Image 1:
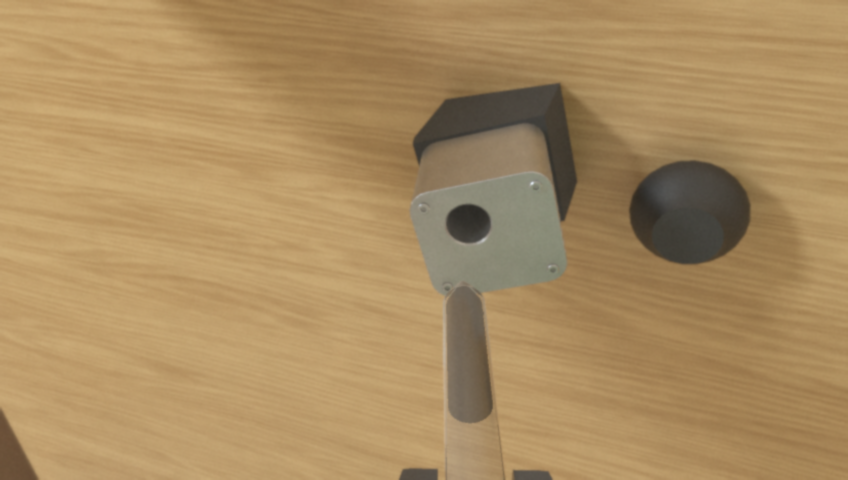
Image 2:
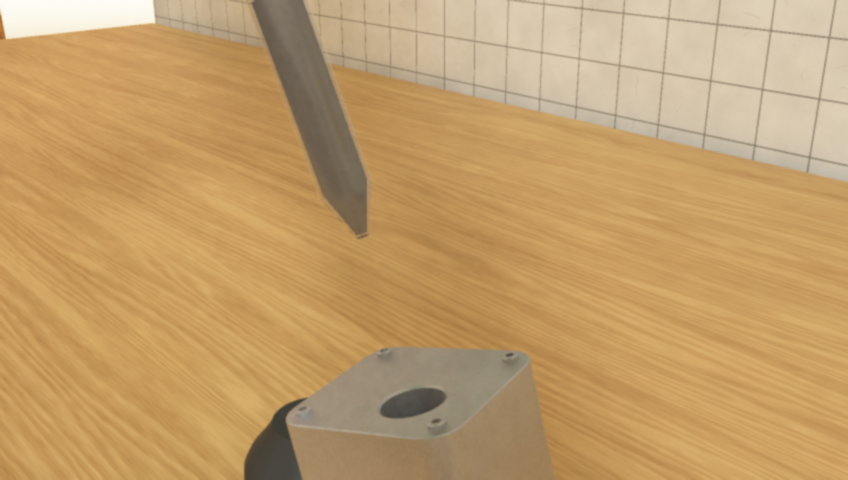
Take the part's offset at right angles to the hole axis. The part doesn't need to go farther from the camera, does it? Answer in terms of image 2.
Yes, it does.
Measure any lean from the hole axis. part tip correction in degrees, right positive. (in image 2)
-6
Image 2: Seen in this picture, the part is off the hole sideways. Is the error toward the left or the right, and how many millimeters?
Toward the left, 2 mm
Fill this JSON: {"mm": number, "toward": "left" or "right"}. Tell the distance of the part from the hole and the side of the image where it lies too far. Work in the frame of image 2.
{"mm": 2, "toward": "left"}
